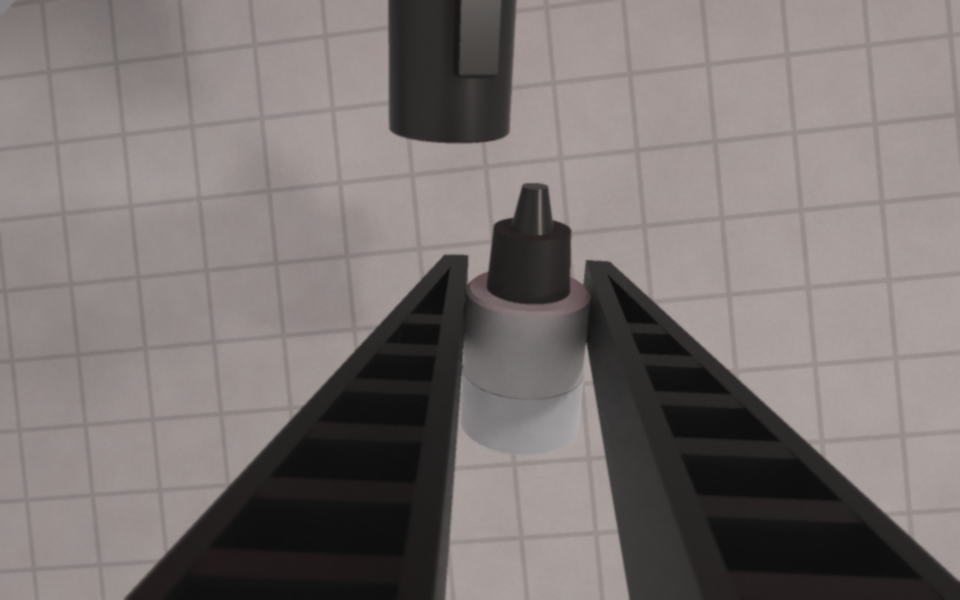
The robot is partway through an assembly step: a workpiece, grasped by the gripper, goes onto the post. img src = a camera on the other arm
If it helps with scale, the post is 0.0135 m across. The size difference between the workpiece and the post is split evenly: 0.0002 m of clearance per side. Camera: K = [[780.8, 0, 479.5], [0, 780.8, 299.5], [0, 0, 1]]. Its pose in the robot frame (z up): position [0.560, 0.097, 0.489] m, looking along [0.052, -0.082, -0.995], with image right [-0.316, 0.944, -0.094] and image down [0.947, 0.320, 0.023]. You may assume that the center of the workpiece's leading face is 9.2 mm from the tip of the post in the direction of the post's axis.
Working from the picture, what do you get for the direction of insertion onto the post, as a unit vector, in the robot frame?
[0.91, 0.23, -0.36]

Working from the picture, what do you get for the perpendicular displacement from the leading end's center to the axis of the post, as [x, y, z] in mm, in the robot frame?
[-6.0, 11.0, -8.3]

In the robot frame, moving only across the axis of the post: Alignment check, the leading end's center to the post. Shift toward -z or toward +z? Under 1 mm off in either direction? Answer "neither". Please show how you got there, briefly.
Move to the right ≈ 12.9 mm, along [-0.27, 0.96, -0.08]
Move away from the viewer ≈ 7.8 mm, along [-0.33, -0.17, -0.93]
z: 12.9 × -0.08 + 7.8 × -0.93 = -8.3 mm
Final answer: -z

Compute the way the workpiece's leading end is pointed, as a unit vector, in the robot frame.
[0.91, 0.23, -0.36]

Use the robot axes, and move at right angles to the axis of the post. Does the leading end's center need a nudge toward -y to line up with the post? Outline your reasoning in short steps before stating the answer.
Move to the right ≈ 12.9 mm, along [-0.27, 0.96, -0.08]
Move away from the viewer ≈ 7.8 mm, along [-0.33, -0.17, -0.93]
y: 12.9 × 0.96 + 7.8 × -0.17 = 11.1 mm
Final answer: no

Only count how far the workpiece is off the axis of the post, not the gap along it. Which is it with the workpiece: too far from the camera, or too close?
Too close to the camera, 7.8 mm.

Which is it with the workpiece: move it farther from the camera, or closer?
Move it farther from the camera, 7.8 mm.

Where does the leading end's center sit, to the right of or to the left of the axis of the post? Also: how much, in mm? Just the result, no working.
12.9 mm left
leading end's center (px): [449, 131]
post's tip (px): [535, 186]
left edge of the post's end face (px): [521, 185]
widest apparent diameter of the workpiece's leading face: 120 px
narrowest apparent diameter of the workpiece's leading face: 23 px
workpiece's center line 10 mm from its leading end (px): [451, 56]
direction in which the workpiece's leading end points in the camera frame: [-0.04, 0.92, 0.39]
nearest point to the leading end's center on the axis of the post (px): [539, 125]
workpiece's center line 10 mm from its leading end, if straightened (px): [451, 56]
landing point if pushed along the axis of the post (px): [447, 195]
